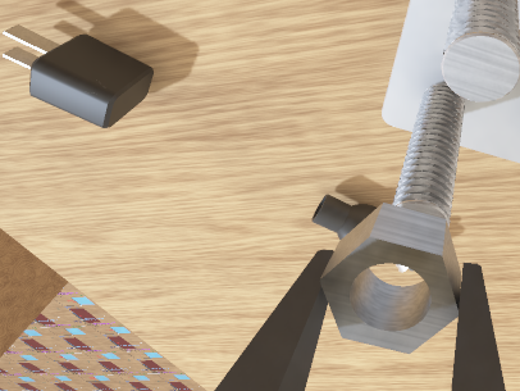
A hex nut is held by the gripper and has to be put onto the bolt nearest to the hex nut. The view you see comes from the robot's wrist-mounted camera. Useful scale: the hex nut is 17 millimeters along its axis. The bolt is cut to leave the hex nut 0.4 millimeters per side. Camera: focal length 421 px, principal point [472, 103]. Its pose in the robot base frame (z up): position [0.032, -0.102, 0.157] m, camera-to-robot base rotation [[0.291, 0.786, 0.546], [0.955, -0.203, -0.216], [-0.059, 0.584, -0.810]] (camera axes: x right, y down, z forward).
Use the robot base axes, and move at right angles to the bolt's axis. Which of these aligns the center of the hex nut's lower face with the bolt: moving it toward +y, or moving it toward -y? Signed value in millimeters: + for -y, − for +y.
-3
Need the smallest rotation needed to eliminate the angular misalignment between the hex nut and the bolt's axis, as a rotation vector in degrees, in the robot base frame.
[9, 18, 0]
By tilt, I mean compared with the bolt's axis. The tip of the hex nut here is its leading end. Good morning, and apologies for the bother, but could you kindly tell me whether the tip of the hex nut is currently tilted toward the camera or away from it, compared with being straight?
Away
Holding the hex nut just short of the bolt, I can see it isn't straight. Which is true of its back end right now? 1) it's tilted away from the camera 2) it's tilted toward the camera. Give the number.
2
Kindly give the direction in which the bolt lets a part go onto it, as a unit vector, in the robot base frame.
[0.00, 0.00, -1.00]
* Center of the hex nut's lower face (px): [401, 256]
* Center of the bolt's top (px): [419, 222]
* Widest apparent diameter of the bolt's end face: 57 px
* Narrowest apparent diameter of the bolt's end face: 36 px
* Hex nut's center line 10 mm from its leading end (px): [395, 279]
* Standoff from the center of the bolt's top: 13 mm
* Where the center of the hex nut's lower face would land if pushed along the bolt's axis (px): [409, 221]
